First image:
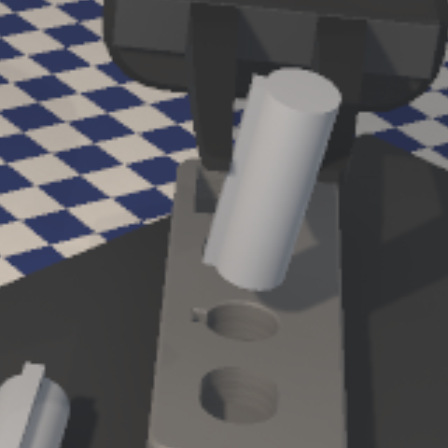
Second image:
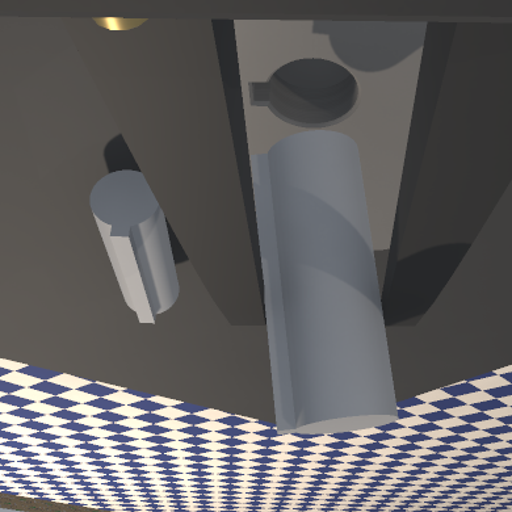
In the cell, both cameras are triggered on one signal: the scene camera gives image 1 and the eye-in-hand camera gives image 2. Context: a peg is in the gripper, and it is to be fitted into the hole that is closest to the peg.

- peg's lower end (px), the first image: (249, 267)
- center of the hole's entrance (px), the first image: (242, 320)
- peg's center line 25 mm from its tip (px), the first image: (270, 199)
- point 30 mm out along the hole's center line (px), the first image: (254, 231)
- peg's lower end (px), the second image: (312, 155)
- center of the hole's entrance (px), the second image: (312, 95)
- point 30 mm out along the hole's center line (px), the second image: (311, 197)
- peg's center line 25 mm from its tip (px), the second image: (325, 255)
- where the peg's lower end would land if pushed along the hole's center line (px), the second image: (312, 95)
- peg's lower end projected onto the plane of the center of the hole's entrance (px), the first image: (242, 320)

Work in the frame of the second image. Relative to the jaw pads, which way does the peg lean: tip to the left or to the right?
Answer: left

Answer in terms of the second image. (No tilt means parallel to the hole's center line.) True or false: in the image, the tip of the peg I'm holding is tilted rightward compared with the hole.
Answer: False

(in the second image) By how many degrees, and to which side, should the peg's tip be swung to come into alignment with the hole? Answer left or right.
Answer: 7 degrees, right

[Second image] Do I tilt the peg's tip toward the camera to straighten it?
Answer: No.

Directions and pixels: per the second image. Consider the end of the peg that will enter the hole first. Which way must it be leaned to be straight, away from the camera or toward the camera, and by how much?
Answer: Away from the camera, 8°
